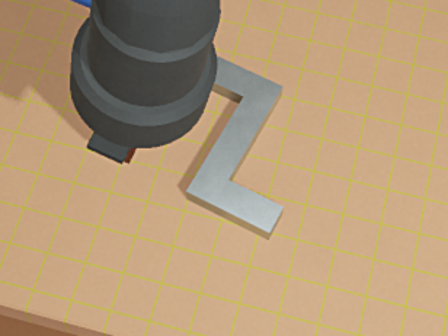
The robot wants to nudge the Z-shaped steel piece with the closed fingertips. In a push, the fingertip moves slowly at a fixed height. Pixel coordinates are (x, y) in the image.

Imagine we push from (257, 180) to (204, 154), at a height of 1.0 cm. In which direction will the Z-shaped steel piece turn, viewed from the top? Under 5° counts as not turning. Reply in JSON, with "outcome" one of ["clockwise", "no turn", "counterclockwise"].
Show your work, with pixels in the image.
In the image, it goes mostly left.
The center of mass is at (236, 141).
The push's line passes below the center of mass.
Pushing left, below the center of mass, turns it clockwise.
Answer: {"outcome": "clockwise"}
